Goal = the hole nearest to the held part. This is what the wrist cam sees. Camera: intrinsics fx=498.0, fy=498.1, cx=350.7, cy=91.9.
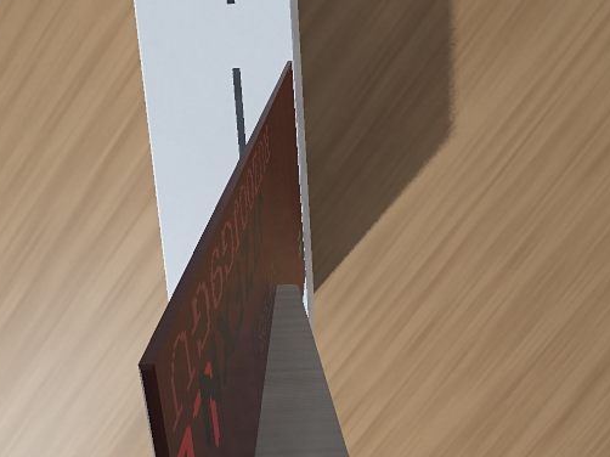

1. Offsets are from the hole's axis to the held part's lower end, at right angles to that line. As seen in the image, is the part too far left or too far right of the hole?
Too far right
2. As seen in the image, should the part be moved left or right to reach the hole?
Left
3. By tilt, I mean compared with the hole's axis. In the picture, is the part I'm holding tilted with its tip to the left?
No
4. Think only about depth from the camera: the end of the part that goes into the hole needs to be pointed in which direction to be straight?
Away from the camera
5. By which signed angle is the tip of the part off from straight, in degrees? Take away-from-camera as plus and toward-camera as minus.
-5°
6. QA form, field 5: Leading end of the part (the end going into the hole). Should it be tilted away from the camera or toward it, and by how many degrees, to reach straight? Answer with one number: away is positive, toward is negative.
5°
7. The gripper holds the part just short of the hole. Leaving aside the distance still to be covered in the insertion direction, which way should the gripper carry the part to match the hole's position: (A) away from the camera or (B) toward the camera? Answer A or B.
A
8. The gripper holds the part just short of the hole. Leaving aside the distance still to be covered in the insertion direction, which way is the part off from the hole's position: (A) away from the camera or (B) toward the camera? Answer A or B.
B
